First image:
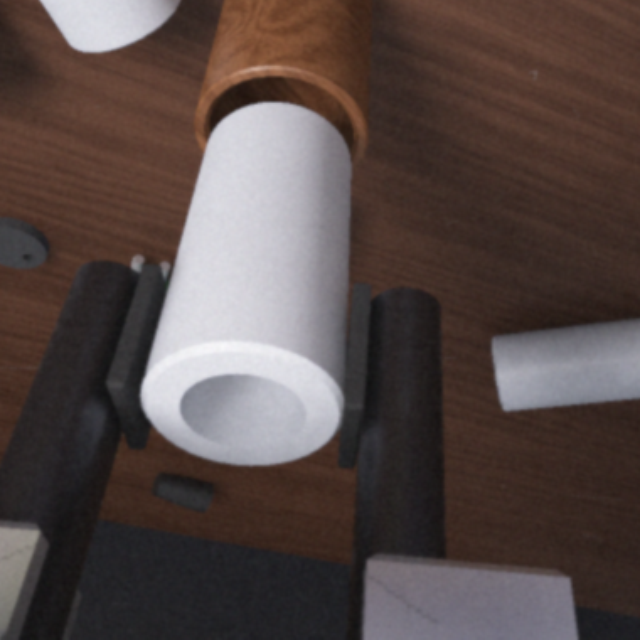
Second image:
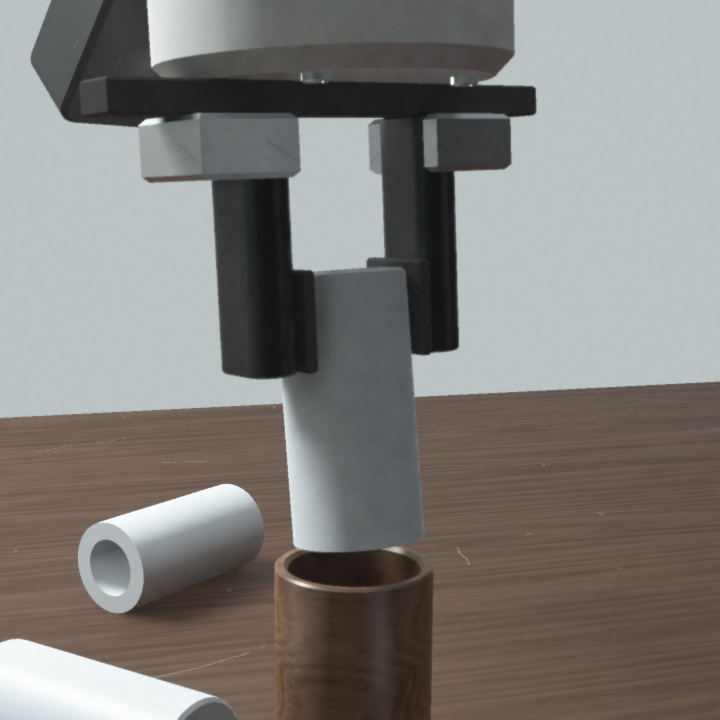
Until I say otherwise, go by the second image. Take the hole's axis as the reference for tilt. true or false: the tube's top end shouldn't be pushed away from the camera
true
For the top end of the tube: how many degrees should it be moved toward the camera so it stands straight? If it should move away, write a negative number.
+7°
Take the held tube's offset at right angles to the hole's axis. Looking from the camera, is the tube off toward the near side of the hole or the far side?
Near side
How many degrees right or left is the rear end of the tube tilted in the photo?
5° left.
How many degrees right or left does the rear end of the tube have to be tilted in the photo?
5° right.
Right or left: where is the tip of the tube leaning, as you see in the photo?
right
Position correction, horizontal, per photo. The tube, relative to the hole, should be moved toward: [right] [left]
Left
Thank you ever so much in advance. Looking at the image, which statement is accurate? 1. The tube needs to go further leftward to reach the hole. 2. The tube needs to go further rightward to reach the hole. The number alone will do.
1
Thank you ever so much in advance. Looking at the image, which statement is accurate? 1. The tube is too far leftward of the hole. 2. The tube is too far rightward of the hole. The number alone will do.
2
